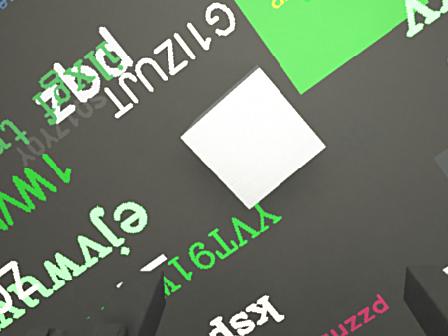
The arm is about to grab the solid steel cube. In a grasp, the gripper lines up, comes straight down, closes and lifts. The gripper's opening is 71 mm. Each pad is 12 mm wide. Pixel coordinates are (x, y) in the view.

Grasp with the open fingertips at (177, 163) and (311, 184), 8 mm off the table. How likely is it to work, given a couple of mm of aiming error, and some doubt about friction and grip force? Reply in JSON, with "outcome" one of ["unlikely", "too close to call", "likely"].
{"outcome": "unlikely"}
